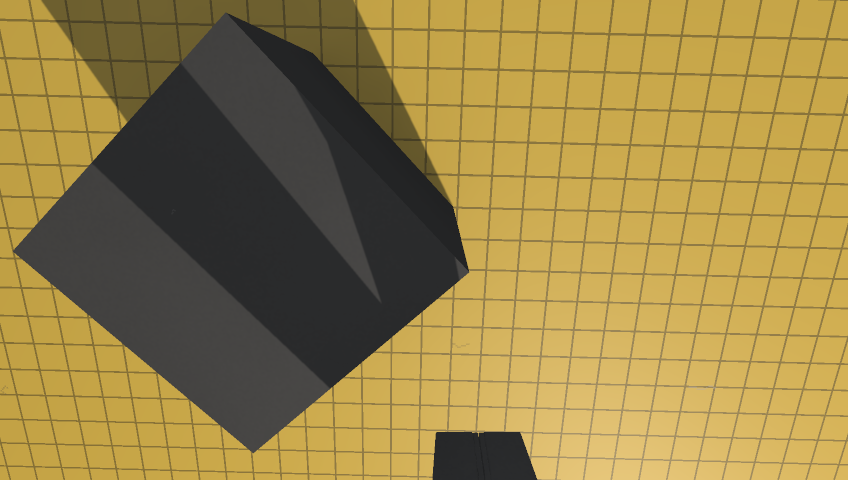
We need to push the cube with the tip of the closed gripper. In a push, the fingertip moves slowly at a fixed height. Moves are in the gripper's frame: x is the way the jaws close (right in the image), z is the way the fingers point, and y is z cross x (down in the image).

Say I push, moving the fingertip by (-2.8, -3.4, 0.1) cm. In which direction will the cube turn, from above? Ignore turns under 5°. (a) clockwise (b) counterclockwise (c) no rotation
c

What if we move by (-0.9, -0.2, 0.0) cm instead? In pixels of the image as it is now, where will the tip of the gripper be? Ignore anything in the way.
(434, 456)

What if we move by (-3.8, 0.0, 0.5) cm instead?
(310, 447)

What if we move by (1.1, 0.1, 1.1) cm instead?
(516, 431)

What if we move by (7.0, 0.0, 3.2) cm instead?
(716, 377)
